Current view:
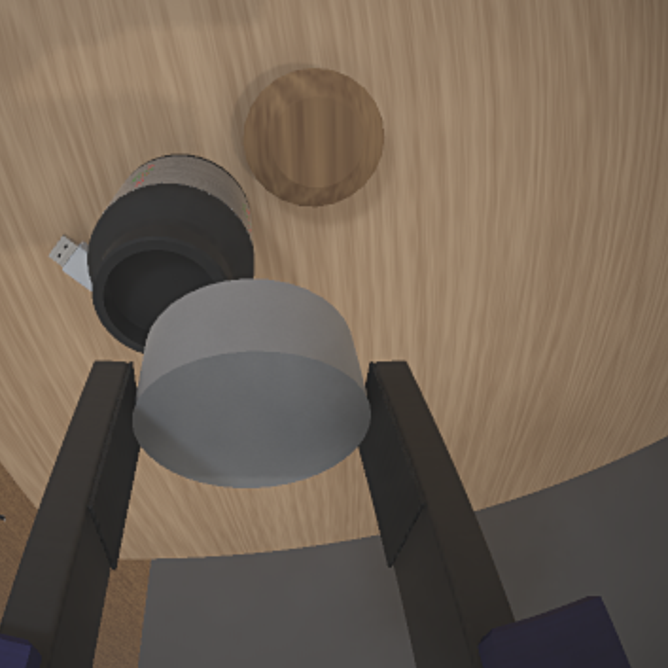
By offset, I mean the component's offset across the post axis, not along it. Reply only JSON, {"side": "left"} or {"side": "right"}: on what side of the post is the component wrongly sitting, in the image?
{"side": "right"}
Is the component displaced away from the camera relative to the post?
No
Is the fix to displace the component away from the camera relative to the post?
Yes
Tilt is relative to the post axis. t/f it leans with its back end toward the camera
false
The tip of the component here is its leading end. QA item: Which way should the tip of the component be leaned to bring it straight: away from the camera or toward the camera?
The tip should be leaned 7° away from the camera.
